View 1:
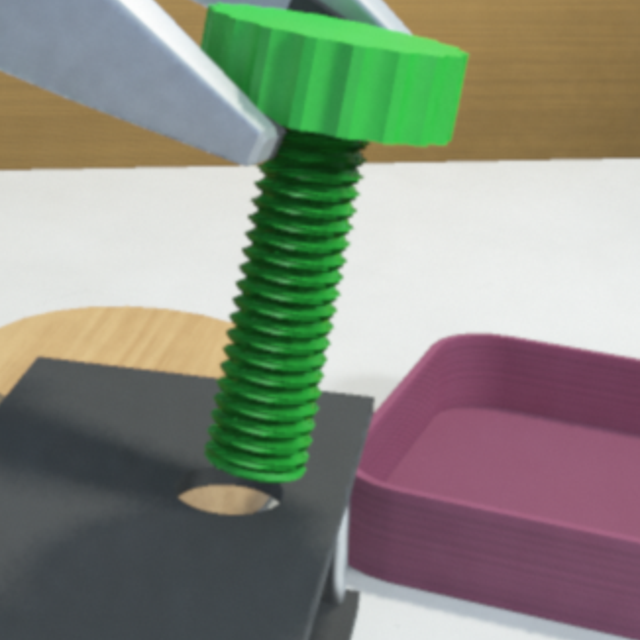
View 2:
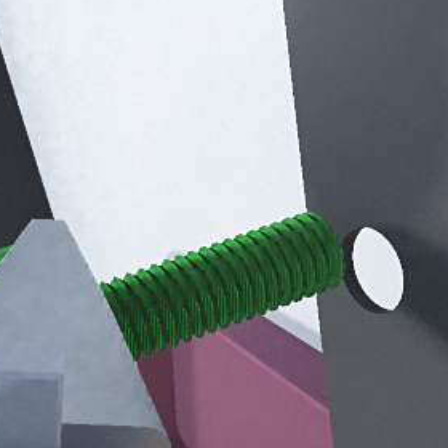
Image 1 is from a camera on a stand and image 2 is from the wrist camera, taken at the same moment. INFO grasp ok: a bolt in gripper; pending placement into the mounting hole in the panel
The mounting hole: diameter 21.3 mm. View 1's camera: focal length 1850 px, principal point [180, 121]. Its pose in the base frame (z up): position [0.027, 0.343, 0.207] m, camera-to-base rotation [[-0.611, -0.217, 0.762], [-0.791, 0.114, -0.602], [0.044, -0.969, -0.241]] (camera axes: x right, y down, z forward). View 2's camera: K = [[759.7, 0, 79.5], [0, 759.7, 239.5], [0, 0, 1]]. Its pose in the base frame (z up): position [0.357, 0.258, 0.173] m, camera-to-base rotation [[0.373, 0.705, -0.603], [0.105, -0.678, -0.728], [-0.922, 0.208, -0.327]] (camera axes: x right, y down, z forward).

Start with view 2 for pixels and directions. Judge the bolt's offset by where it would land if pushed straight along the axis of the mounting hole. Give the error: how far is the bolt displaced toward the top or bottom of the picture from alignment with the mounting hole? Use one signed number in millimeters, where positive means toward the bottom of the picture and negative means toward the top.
-8 mm
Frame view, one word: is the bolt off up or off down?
up
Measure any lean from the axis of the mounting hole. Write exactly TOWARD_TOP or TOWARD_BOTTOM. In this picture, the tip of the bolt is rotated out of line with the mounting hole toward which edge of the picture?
TOWARD_TOP
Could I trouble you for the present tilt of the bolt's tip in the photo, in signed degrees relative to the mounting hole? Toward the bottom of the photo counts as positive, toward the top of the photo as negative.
-4°
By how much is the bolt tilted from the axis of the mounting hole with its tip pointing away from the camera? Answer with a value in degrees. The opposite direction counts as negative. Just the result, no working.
-8
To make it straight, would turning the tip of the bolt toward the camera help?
No
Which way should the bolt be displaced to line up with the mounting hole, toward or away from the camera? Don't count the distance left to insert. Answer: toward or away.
toward
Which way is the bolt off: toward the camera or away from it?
Away from the camera, 3 mm.
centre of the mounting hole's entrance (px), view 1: [229, 489]
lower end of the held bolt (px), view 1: [253, 464]
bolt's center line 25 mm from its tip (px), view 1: [278, 337]
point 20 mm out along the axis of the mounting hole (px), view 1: [234, 393]
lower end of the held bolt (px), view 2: [321, 249]
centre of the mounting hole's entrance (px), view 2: [369, 270]
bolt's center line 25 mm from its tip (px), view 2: [228, 282]
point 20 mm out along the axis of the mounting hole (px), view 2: [300, 289]
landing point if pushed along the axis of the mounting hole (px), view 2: [351, 241]
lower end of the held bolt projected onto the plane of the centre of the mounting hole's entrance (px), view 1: [251, 507]
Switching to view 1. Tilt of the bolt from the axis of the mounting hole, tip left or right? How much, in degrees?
7 deg left
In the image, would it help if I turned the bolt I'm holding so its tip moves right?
Yes
